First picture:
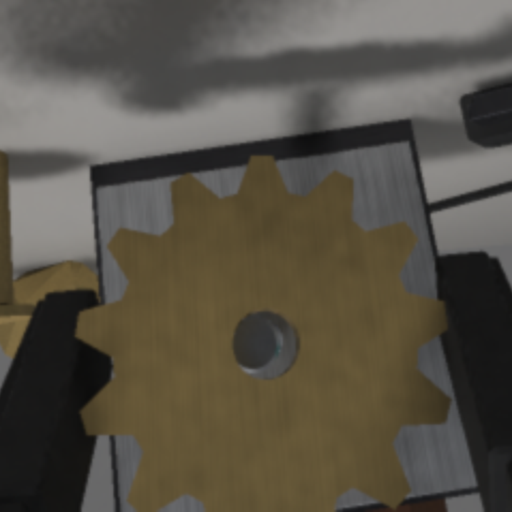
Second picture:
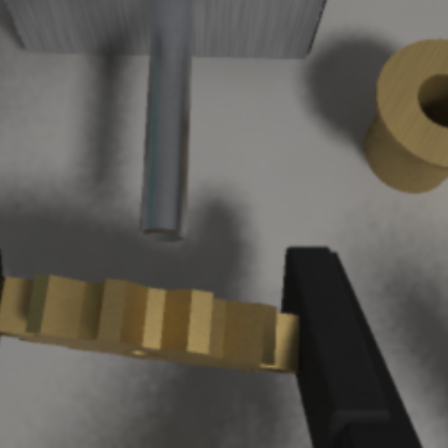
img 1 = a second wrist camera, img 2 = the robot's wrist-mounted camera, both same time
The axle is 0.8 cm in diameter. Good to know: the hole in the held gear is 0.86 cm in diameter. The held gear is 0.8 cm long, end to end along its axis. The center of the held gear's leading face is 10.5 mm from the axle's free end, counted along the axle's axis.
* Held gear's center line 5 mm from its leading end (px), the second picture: (144, 336)
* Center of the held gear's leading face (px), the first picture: (264, 344)
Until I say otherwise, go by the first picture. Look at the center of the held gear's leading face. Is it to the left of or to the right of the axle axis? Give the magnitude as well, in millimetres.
2 mm right
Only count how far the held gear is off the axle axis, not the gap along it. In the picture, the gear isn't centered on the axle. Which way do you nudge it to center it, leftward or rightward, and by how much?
Leftward, 2 mm
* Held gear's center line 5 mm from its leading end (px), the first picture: (265, 343)
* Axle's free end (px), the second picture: (162, 237)
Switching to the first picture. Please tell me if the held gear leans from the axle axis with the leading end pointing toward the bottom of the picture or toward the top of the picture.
Down
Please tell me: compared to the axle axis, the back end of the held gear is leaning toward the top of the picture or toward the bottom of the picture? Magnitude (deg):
2 deg up
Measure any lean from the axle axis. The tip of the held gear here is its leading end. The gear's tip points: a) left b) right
a
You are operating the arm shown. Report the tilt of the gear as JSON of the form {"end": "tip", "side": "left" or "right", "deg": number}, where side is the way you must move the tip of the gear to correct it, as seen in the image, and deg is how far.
{"end": "tip", "side": "right", "deg": 3}
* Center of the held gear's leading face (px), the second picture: (148, 302)
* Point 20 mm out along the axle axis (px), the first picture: (247, 345)
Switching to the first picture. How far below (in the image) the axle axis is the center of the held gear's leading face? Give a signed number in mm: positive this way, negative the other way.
0
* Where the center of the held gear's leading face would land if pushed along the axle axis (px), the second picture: (151, 236)
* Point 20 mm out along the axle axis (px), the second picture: (157, 368)
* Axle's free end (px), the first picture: (253, 343)
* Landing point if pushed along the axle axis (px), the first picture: (266, 343)
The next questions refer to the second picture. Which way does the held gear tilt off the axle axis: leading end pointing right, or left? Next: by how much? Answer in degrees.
4 deg right
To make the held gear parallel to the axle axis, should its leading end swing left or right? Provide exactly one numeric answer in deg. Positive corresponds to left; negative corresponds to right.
4
